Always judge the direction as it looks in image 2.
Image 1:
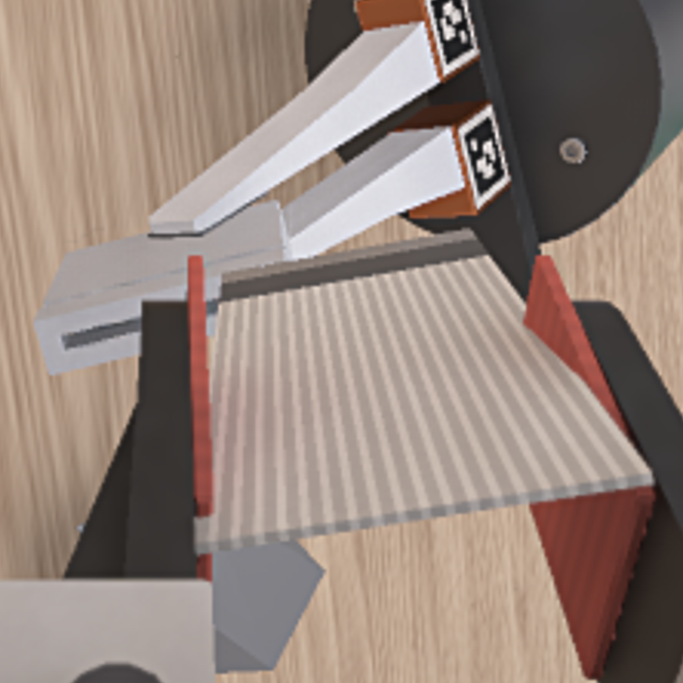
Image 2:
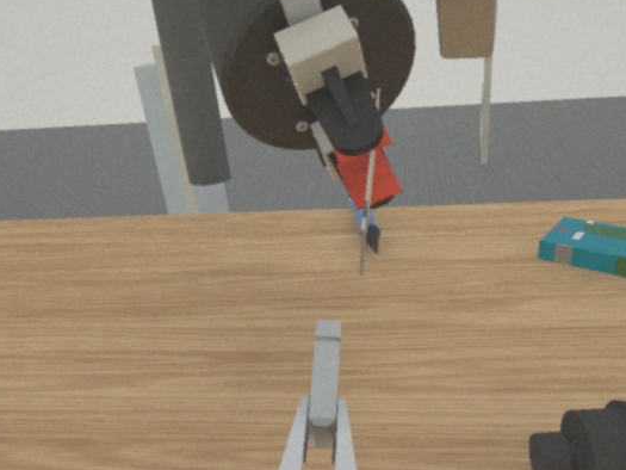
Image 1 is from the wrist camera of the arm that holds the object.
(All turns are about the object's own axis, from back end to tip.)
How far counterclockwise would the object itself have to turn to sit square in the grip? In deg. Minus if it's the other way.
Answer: 12
